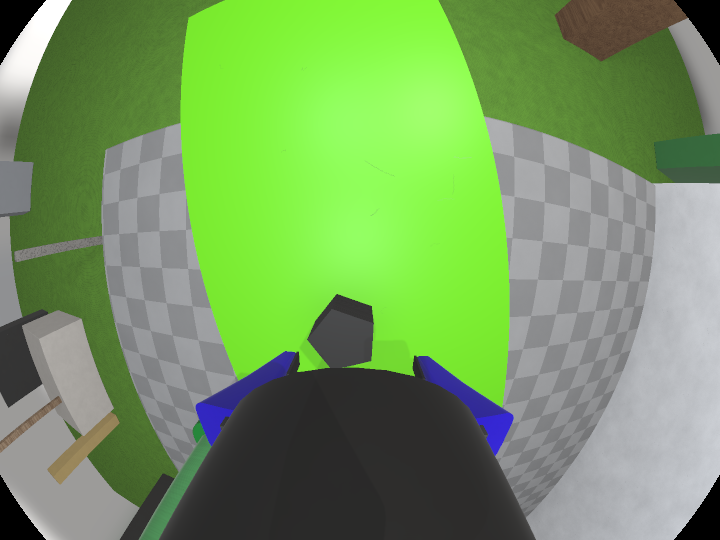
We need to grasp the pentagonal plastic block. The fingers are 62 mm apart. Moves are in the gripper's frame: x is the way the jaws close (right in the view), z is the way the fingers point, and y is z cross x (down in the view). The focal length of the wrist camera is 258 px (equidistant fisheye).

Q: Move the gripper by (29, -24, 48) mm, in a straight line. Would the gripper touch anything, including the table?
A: No

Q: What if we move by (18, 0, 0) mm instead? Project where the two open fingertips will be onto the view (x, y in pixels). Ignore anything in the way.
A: (332, 360) and (444, 360)

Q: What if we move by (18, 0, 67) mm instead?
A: (340, 315) and (419, 317)
